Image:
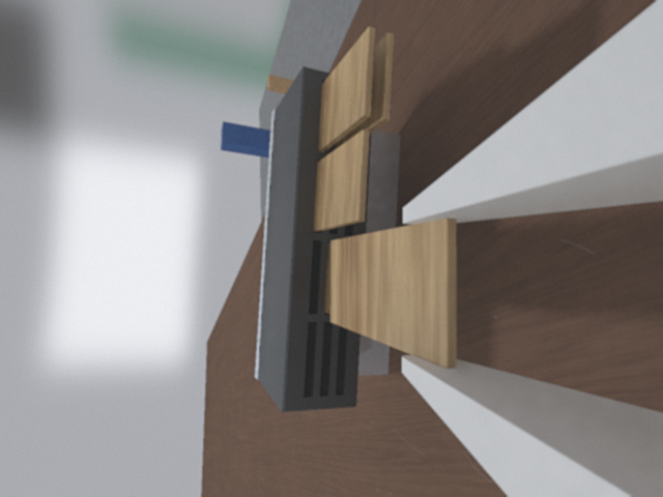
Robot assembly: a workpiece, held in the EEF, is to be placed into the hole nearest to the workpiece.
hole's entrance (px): (315, 277)
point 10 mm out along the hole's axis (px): (321, 277)
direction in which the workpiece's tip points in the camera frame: [-0.31, 0.02, 0.95]
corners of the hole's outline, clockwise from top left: (313, 239), (321, 240), (317, 314), (308, 314)
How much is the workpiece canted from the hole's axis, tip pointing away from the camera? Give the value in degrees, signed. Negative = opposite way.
2
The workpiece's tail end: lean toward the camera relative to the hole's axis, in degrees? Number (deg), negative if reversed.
2
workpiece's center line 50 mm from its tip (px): (384, 286)
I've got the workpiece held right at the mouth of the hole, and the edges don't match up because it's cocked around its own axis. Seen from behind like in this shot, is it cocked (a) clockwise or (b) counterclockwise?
b
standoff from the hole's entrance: 27.8 mm
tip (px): (333, 281)
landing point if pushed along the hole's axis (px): (313, 279)
